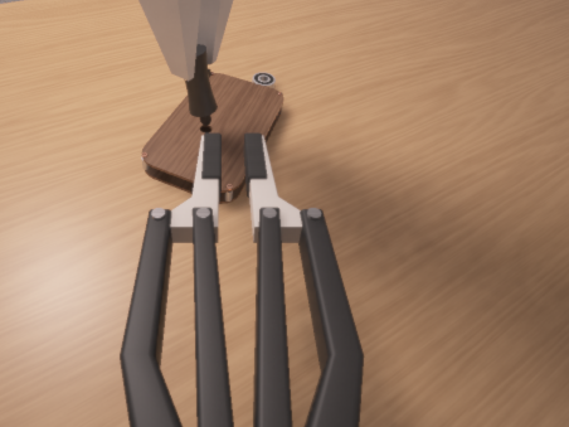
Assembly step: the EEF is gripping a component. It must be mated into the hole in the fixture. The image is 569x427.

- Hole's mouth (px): [206, 128]
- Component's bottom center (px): [206, 123]
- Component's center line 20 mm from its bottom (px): [201, 99]
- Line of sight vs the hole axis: 48°
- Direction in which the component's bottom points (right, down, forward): [0.15, 0.76, 0.63]
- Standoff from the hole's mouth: 13 mm
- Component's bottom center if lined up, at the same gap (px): [206, 115]
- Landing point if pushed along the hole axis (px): [206, 136]

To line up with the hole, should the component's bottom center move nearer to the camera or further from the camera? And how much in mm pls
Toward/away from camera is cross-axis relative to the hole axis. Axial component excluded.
Further, 9 mm

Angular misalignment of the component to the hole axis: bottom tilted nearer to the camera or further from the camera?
Nearer

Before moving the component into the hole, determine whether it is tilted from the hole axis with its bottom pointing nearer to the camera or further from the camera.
Nearer
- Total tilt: 13°
